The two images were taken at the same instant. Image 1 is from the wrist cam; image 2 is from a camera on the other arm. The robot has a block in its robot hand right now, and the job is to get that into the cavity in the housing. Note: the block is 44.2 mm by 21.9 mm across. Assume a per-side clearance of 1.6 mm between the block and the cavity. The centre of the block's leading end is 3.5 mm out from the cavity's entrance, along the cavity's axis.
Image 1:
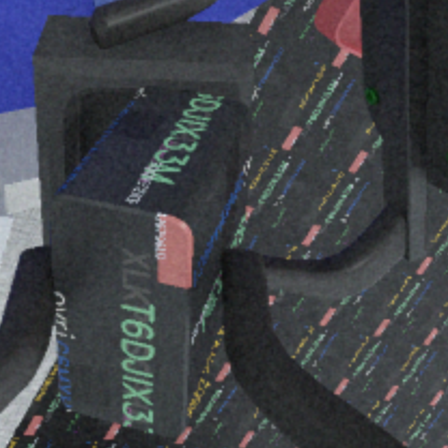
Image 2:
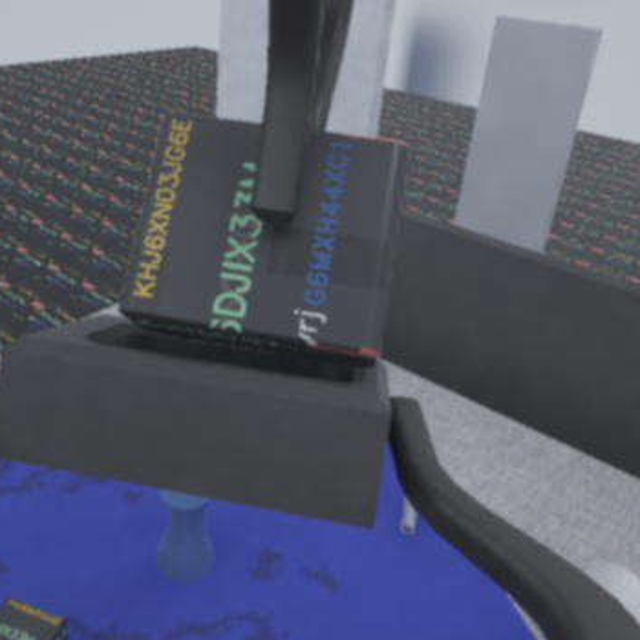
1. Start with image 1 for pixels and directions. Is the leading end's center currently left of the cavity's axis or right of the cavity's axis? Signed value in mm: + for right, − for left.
9.6
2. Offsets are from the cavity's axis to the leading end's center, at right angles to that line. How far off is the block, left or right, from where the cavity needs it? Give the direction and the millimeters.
9.6 mm right
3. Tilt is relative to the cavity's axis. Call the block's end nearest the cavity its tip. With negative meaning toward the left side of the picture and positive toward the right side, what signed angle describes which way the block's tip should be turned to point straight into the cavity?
-17°
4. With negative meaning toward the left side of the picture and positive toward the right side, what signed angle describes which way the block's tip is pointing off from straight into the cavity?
+17°
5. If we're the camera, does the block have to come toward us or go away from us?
away from us
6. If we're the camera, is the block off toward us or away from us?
toward us
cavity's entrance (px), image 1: (141, 203)
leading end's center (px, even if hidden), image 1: (191, 194)
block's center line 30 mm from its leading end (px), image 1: (134, 297)
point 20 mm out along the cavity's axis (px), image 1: (135, 272)
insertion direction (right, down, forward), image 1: [-0.03, -0.48, 0.88]
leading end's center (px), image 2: (251, 342)
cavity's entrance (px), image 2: (231, 349)
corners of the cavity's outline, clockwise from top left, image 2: (86, 339), (135, 322), (357, 357), (353, 382)
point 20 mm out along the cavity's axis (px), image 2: (244, 244)
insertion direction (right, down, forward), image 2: [-0.13, 0.99, 0.07]
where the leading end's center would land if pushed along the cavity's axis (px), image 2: (248, 362)
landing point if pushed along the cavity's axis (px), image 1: (191, 183)
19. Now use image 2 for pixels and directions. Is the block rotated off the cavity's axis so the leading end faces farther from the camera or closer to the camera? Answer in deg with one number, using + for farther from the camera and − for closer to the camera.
-17
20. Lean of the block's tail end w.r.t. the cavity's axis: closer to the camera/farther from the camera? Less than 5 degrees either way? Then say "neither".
farther
